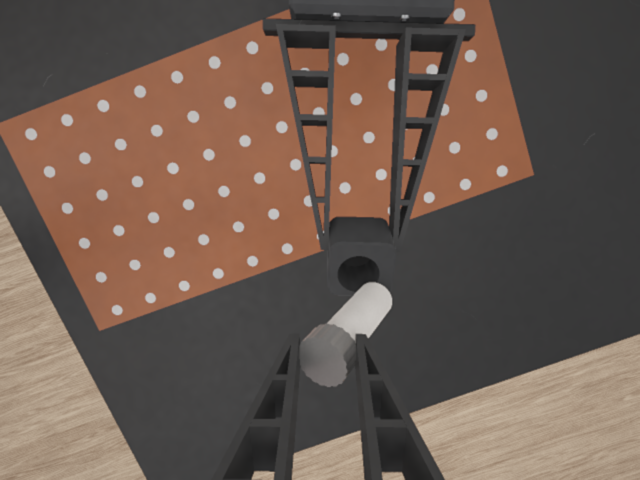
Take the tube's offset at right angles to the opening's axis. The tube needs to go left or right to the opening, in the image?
Left
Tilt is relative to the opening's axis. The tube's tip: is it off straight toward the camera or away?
Away, by 11.0°.
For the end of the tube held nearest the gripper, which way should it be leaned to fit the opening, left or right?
right
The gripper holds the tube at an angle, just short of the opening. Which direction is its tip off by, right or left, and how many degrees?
Right, 25.8 degrees
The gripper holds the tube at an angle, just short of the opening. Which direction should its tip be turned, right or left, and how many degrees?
Left, 25.8 degrees
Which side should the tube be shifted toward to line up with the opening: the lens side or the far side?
the lens side
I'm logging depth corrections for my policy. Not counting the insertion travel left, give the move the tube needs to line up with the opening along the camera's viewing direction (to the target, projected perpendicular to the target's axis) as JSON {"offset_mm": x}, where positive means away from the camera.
{"offset_mm": -12.6}
